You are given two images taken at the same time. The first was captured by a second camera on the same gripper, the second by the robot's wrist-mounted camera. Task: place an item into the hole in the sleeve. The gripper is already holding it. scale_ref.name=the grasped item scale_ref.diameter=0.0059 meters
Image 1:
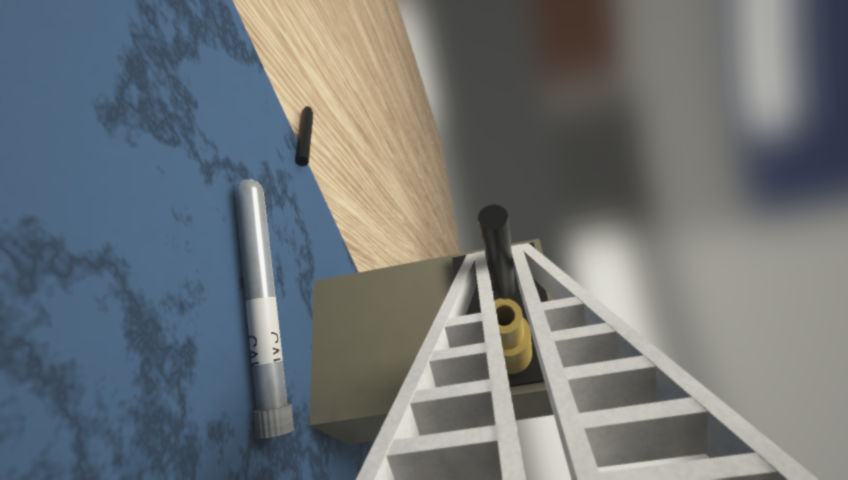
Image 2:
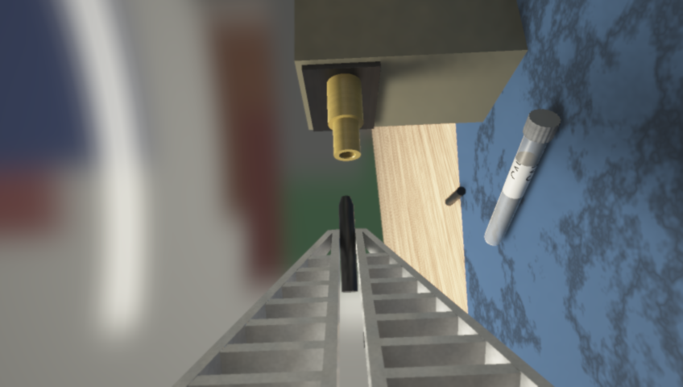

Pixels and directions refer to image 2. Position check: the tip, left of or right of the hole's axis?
left
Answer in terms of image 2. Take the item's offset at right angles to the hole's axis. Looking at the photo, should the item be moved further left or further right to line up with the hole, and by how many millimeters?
Further right, 1 mm
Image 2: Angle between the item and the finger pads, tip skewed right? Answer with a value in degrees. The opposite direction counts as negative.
0
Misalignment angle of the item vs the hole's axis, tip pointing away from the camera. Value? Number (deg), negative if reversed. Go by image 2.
0
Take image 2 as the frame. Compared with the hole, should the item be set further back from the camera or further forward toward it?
Further back
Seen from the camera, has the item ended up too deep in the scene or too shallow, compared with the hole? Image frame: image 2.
Too shallow
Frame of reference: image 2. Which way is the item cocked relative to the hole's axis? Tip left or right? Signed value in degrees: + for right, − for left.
0
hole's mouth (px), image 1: (503, 315)
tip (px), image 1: (504, 292)
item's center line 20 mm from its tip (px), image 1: (498, 255)
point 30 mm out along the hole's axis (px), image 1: (494, 268)
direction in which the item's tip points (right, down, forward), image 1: [0.20, 0.51, 0.84]
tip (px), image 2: (345, 197)
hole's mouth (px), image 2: (347, 155)
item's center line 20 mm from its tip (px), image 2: (348, 248)
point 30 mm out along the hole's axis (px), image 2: (350, 226)
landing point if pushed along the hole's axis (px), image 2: (343, 153)
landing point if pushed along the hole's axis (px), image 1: (509, 319)
